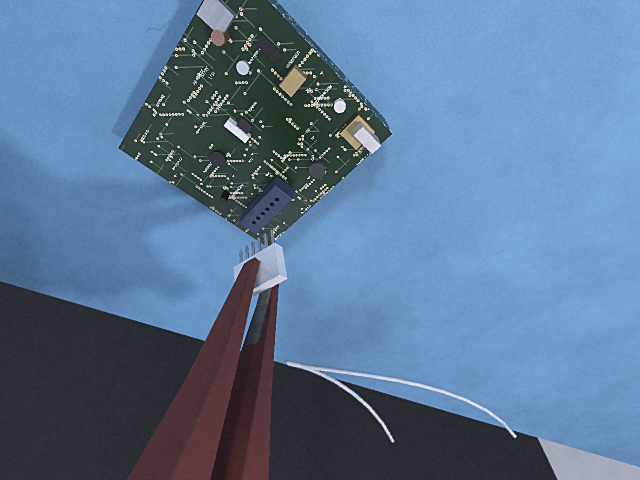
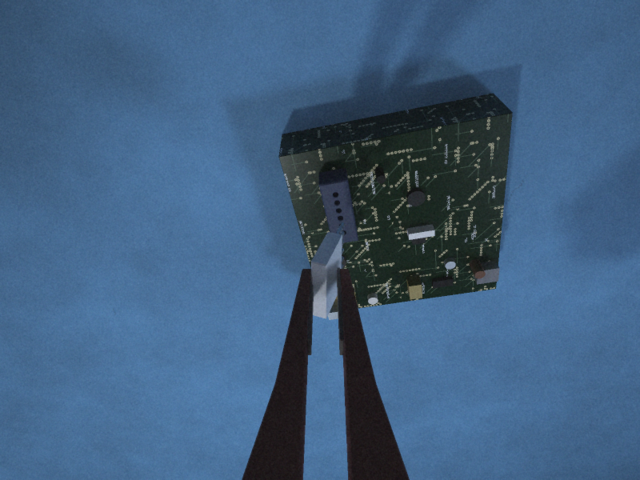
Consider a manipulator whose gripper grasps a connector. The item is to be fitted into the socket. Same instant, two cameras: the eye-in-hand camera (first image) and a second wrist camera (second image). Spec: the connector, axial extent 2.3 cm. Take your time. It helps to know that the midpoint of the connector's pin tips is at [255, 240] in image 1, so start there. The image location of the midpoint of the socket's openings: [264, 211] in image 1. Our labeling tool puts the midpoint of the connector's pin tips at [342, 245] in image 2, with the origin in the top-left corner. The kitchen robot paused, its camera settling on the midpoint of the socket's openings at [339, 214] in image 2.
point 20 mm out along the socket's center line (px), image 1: [258, 238]
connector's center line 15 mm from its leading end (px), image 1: [259, 271]
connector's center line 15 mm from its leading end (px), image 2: [327, 274]
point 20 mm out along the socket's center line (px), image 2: [342, 249]
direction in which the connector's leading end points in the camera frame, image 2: [0.34, -0.58, 0.74]
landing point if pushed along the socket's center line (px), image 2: [339, 211]
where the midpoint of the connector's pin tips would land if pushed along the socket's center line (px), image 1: [262, 213]
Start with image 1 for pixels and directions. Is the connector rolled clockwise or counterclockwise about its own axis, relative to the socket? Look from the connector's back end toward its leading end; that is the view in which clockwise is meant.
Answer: clockwise
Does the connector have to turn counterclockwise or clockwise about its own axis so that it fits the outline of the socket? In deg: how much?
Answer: 11° counterclockwise
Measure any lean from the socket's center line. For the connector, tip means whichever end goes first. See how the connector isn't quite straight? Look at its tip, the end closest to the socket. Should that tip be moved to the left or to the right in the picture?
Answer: Right
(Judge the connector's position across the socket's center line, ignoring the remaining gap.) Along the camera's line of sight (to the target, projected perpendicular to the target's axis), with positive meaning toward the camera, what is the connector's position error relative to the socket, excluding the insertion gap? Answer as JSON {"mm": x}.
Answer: {"mm": -1}
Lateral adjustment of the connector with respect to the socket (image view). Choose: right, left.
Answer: Right
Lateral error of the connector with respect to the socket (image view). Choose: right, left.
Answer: Left
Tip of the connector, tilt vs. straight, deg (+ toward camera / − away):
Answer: 13°
